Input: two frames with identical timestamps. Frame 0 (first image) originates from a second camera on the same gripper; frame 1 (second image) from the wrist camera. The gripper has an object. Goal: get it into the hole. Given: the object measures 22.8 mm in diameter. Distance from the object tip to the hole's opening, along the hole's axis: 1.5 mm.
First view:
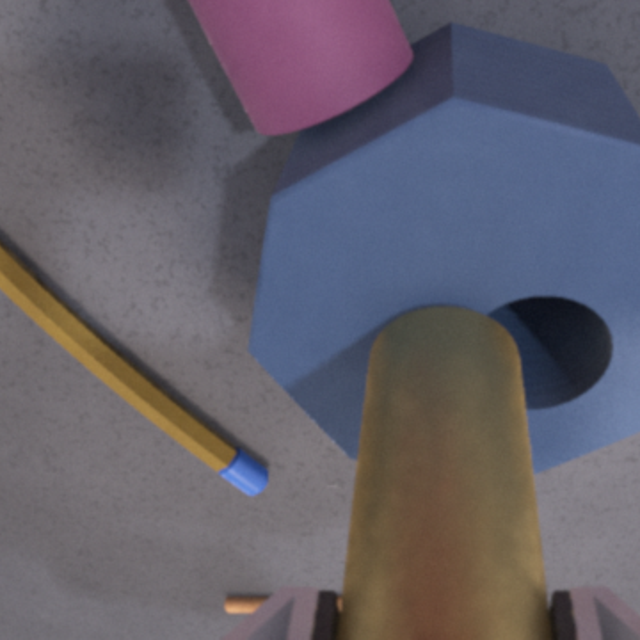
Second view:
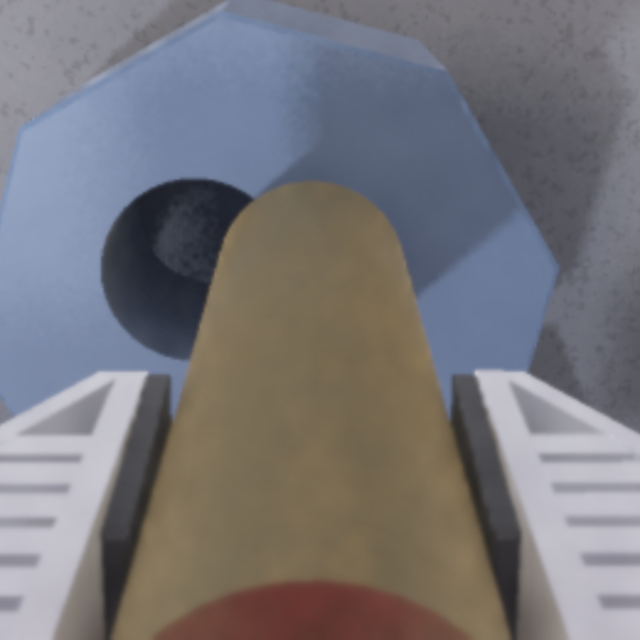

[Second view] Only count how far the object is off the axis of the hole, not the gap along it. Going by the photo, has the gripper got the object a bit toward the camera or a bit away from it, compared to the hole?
A bit toward the camera, 2.7 mm.

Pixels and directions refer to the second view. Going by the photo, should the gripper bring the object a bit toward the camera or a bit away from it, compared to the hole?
A bit away from the camera, 2.7 mm.

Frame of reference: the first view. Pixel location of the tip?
(444, 365)

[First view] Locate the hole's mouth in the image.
(538, 356)

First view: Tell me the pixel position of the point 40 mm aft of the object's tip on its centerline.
(444, 594)

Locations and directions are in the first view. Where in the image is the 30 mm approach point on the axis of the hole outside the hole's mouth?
(561, 511)

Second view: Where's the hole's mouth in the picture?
(195, 270)

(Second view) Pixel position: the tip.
(311, 271)

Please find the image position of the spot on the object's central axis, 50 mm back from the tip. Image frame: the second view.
(311, 485)

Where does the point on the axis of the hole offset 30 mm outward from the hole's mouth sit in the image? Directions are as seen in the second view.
(160, 371)

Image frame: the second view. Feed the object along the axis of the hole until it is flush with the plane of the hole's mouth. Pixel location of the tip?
(311, 268)

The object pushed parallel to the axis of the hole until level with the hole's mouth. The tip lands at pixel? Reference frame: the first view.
(444, 359)
